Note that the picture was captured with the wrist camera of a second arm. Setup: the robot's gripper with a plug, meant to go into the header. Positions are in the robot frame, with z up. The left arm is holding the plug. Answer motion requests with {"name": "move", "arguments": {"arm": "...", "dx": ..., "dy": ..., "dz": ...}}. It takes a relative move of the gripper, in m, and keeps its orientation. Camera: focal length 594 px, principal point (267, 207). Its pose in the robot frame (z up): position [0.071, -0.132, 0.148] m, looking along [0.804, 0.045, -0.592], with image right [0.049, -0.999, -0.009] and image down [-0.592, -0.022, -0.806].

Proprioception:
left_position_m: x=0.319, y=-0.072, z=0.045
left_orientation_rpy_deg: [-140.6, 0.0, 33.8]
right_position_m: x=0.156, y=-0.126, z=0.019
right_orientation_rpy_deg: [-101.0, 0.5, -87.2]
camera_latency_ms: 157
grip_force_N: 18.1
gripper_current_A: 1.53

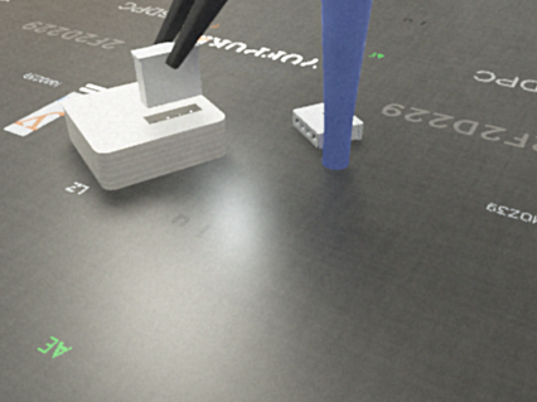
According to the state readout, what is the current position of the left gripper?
x=0.319, y=-0.072, z=0.045
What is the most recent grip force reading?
18.1 N
